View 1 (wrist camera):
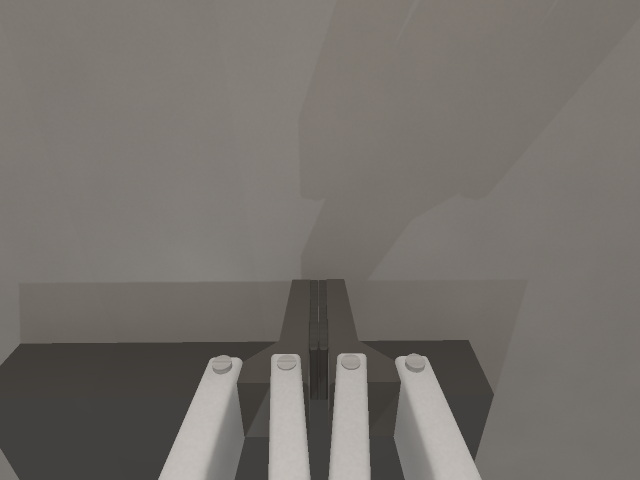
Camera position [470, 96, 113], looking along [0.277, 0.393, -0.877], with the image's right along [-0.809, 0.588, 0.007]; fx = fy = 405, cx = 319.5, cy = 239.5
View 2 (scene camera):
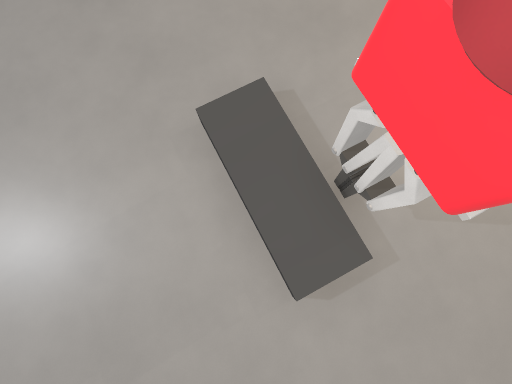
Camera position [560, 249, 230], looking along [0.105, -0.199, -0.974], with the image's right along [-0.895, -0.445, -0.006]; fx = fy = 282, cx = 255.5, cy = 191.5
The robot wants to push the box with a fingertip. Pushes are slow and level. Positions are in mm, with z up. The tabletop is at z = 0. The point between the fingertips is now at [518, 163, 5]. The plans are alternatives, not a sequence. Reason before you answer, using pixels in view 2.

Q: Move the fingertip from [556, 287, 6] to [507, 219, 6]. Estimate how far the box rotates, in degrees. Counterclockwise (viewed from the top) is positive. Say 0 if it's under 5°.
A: Center of mass: [277, 182]
Path: [238, 306] to [336, 252]
Looking along the push, its line passes 69 mm right of the center of mass.
Pushing on the right turns it counterclockwise.
Answer: 28

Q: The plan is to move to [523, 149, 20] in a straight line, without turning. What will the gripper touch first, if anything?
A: Path of the gripper's tip: [348, 184] to [355, 160]
Height above the table: 5 mm to 20 mm
Nothing is in the way.
Answer: Nothing
